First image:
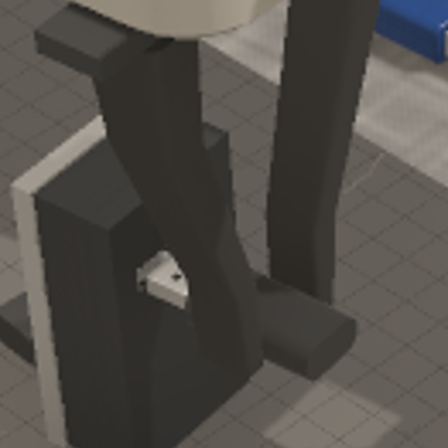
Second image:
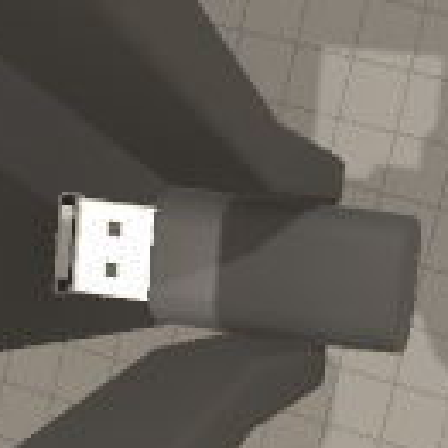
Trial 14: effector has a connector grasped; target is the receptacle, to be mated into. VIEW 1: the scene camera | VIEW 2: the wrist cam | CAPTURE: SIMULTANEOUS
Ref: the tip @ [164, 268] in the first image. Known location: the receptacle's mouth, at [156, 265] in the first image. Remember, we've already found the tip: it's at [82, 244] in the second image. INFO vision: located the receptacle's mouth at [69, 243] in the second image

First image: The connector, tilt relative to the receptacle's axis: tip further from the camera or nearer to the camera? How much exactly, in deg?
0.0°

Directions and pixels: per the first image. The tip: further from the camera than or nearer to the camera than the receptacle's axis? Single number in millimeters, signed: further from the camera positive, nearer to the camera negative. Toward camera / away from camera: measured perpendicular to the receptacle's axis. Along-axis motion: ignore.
0.0
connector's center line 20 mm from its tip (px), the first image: [239, 304]
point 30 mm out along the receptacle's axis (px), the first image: [270, 319]
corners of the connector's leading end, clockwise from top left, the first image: [144, 275], [181, 245], [183, 261], [146, 292]
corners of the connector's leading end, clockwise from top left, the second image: [75, 197], [95, 199], [89, 289], [69, 290]
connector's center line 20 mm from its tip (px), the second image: [225, 262]
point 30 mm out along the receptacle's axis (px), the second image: [285, 269]
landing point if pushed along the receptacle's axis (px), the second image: [69, 243]
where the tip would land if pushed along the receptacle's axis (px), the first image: [156, 265]

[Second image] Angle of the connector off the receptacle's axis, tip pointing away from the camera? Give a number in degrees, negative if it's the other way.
-0.1
